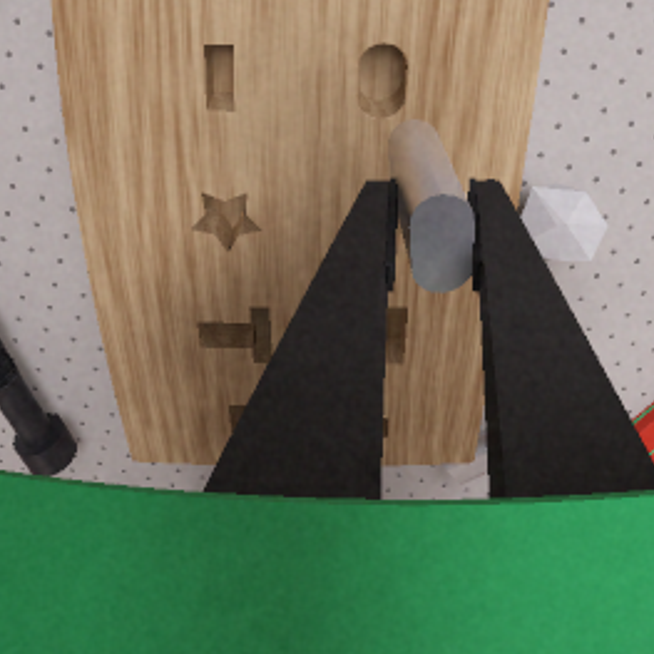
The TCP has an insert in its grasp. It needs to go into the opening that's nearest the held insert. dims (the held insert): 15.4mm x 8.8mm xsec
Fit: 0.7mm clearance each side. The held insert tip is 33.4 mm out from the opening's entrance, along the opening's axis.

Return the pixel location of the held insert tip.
(414, 161)
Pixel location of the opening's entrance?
(382, 82)
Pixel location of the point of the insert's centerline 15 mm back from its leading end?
(427, 199)
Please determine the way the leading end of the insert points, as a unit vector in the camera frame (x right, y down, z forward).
[-0.17, -0.44, 0.88]
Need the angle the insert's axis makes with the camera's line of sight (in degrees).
24°
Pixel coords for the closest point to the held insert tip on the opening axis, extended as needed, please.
(393, 151)
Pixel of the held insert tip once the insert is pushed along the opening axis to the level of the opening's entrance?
(399, 91)
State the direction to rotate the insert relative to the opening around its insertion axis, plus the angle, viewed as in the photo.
clockwise, 6°
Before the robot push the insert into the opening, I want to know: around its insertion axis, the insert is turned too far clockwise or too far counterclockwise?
Too far counterclockwise
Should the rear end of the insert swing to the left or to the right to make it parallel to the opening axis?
left
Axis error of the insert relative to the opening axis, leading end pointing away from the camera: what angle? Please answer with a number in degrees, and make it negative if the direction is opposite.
3
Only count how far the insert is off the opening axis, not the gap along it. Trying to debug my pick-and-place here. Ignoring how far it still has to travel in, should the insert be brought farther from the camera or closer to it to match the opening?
Closer
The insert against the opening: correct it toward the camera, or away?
toward the camera
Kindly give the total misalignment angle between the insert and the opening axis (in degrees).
4°
